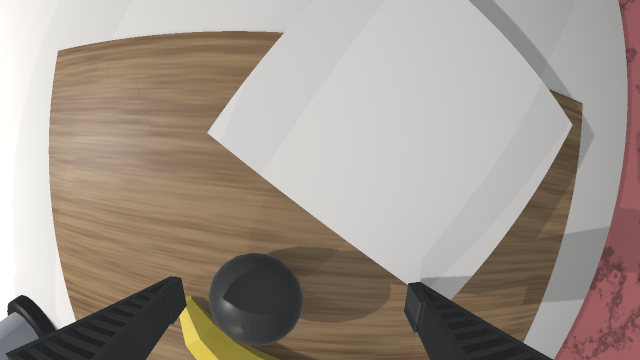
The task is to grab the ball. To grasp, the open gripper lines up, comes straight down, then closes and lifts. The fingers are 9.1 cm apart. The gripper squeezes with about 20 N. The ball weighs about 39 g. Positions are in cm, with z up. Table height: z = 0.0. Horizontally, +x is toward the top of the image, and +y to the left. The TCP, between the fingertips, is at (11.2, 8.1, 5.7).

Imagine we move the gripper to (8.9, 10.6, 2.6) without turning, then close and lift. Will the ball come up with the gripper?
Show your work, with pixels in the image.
Open fingertips: (174, 295) and (337, 306)
Their height above the table: 2.6 cm
Way in: clear.
The fingers overlap it by 2.3 cm from their tips.
Width at the pads: 4.9 cm
Once gripped, the pads press on it about 10° from head-on.
Weight: about 39 g
Center of mass: (255, 299), 0.2 cm horizontally from the middle of where it's gripped
The pads can hold that.
Answer: Yes

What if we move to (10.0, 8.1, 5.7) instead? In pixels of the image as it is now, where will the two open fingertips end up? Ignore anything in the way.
(189, 314) and (402, 320)

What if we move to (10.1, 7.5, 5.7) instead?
(201, 314) and (415, 317)

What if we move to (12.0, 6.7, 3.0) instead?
(231, 252) and (420, 252)

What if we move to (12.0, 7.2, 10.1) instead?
(147, 347) and (479, 350)

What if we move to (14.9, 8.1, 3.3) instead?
(195, 194) and (397, 195)

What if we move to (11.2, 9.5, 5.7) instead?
(157, 287) and (372, 299)

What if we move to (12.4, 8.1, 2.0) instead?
(210, 237) and (387, 239)
